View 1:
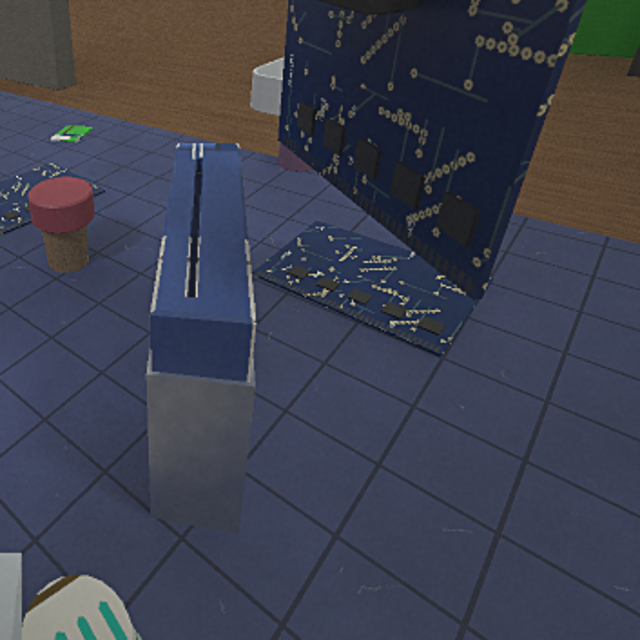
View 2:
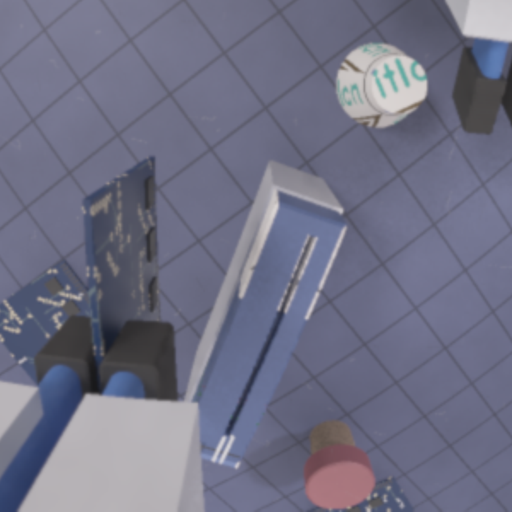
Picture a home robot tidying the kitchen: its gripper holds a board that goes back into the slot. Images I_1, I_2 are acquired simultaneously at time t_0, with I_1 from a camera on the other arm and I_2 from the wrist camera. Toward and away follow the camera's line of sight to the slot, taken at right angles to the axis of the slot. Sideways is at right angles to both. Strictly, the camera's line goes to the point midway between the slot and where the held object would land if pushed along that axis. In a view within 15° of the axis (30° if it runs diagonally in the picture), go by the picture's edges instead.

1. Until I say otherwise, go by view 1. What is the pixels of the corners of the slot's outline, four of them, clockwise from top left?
x=197, y=159, x=202, y=159, x=195, y=292, x=187, y=291

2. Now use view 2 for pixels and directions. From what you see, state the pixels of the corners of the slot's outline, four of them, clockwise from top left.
x=307, y=240, x=313, y=242, x=230, y=433, x=224, y=432

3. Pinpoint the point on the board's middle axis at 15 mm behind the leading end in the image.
x=148, y=310

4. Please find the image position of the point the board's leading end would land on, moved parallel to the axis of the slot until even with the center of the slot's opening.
x=164, y=276

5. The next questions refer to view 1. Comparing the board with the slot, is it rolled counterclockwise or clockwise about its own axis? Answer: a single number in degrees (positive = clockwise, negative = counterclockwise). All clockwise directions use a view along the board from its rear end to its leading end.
-20

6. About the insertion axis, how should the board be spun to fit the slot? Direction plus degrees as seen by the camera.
CW 20°

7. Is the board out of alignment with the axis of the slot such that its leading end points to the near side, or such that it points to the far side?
Far side

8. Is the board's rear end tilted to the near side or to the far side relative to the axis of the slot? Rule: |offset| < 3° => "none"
none

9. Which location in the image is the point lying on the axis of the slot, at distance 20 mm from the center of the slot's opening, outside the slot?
x=198, y=151

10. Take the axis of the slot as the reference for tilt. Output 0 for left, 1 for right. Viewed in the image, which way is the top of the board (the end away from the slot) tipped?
0

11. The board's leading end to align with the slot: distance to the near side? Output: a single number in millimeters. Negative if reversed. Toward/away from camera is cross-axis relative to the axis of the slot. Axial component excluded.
-6.9

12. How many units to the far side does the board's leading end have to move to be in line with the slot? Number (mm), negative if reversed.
6.9

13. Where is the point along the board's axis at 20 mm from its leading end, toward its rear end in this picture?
x=365, y=126

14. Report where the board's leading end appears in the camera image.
x=353, y=199

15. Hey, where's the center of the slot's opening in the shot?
x=196, y=212

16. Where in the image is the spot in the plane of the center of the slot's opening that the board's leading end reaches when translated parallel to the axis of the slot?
x=345, y=239

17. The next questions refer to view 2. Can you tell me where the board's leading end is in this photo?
x=156, y=290

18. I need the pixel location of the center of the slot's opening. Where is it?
x=266, y=346

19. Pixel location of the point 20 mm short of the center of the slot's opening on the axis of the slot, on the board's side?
x=267, y=377

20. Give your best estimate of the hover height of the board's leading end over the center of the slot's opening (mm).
11.9

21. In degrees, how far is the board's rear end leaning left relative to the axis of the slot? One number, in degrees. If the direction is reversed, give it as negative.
-2

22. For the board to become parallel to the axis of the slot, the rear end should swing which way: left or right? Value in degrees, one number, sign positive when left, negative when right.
2

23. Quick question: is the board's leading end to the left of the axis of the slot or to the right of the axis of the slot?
Left

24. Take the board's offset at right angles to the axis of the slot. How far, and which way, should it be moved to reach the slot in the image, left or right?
36.5 mm right
